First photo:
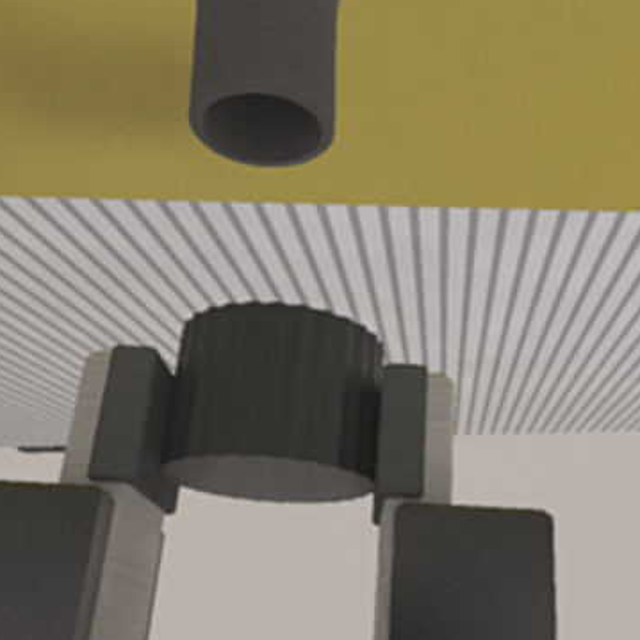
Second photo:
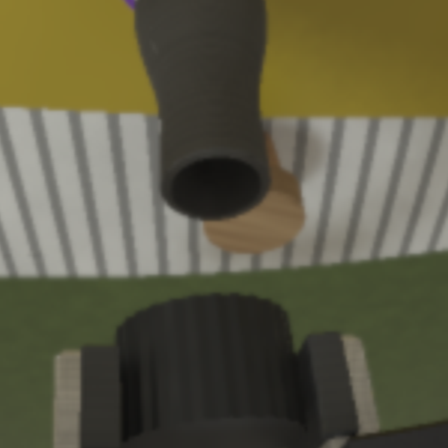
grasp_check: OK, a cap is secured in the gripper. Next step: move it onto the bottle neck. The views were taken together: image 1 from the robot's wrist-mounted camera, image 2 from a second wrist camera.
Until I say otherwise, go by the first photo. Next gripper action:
Swing the cap's back end 4° to the right and 4° further from the camera, pivoting on its leading end. Shift the cap 4 mm to the left and 1 mm nearer to the camera. Then slide it straight on.

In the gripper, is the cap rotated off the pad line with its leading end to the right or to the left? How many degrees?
0°
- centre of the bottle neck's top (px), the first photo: (263, 130)
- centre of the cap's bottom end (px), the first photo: (285, 345)
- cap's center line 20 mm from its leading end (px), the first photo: (270, 482)
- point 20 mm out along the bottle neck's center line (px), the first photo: (257, 249)
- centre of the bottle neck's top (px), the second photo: (215, 188)
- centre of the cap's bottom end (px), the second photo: (202, 332)
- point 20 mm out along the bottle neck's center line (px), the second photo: (221, 270)
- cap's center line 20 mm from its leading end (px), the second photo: (212, 445)
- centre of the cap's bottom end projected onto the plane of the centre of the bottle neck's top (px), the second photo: (195, 181)
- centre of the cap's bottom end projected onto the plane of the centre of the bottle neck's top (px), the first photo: (291, 138)
